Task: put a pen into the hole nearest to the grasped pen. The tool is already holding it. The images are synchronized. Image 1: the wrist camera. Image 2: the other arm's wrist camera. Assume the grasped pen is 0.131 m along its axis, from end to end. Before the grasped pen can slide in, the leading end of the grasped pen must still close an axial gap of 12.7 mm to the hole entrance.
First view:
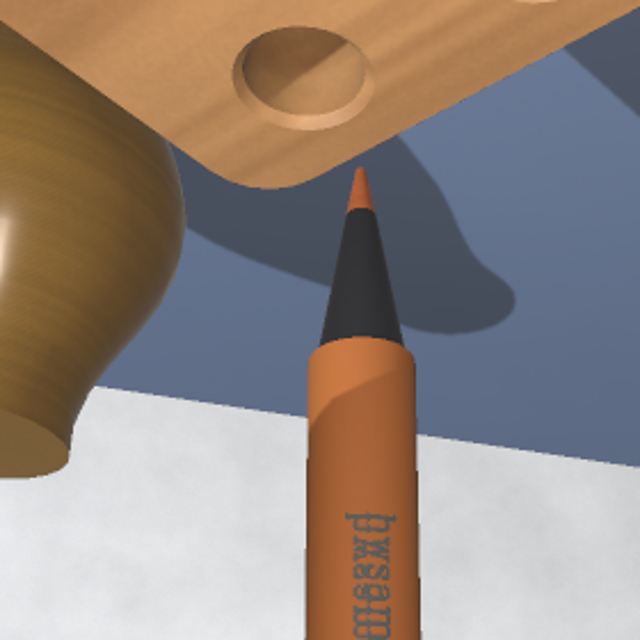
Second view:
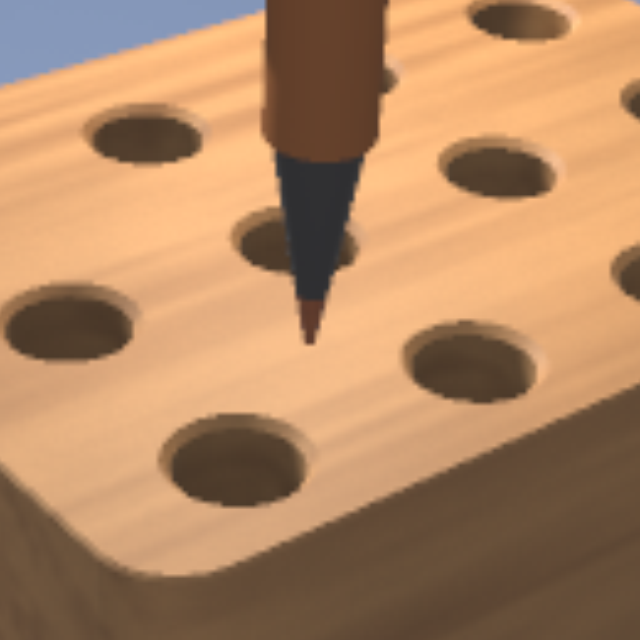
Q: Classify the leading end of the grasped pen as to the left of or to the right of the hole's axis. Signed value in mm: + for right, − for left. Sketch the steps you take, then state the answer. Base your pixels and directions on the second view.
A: Leading end at (309, 342), hole at (239, 458)
Gap along the axis ≈ 12.7 mm
Pushed straight in, it lands at (305, 453)
Its miss has a component of 66.3 px right
Scale that way ≈ 10.44 px/mm
Offset = 66.3 / 10.44 = 6.4 mm
Answer: 6.4

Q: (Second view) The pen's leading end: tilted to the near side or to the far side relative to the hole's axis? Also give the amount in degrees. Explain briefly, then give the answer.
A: If it were straight, the pen would be seen about 57° from end-on
It's seen about 56° from end-on
Its back end leans 57 - 56 = 1° to the near side, so its leading end points to the far side
Answer: 1° to the far side

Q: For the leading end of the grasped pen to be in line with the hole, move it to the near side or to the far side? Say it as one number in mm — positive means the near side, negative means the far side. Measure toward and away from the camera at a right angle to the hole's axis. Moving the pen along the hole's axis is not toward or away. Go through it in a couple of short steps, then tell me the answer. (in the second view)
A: The second view: leading end at (309, 342), hole at (239, 458)
The first view: leading end at (360, 170), hole at (303, 81)
Let g be the gap along the axis, d the offset away from the second view's camera, and s the offset to the right in the second view
s ≈ 6.4 mm
In the second view it looks 11.0 mm out along the axis: 0.81 g + 0.58 d - 0.01 s = 11.0
In the first view it looks 8.2 mm out along the axis: 0.74 g - 0.67 d - 0.07 s = 8.2
Solving: g = 12.8 mm, d = 1.2 mm
Answer: 1.2

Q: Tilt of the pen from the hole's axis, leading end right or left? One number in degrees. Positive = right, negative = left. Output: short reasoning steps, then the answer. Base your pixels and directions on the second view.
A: Leading end at (309, 342)
30 mm back along its center line: (324, 54)
If it were straight, that would be at (318, 50)
The difference has a component of 5.4 px right
At about 11.62 px/mm, that's 5.4 / 11.62 = 0.5 mm
Its back end leans asin(0.5 / 30) = 1° that way, so its leading end points left
Answer: -1
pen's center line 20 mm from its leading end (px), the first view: (361, 342)
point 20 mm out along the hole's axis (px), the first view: (297, 237)
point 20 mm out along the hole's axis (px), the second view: (241, 280)
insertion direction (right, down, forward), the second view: [-0.06, 0.83, 0.56]
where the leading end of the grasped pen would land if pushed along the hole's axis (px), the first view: (362, 72)

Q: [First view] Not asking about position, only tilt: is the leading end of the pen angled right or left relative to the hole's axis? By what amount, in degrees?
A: 1° left
